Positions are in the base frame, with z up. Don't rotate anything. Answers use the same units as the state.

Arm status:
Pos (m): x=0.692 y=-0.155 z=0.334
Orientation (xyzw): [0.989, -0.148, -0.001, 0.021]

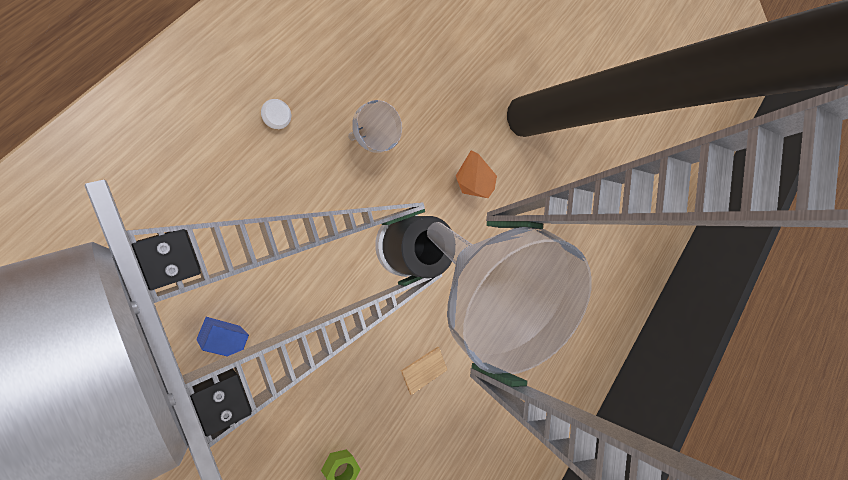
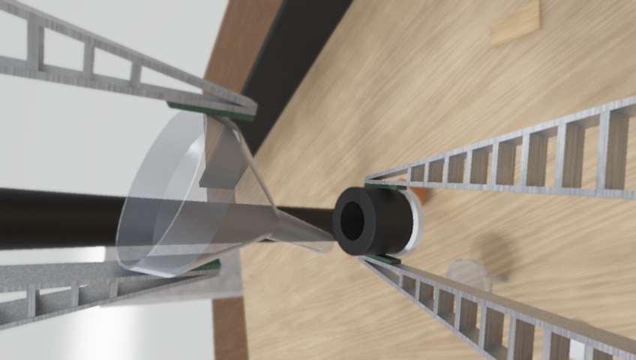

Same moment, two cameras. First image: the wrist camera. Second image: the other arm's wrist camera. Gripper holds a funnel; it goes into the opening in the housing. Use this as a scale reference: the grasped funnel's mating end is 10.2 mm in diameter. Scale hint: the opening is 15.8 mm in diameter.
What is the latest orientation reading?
[0.989, -0.148, -0.001, 0.021]
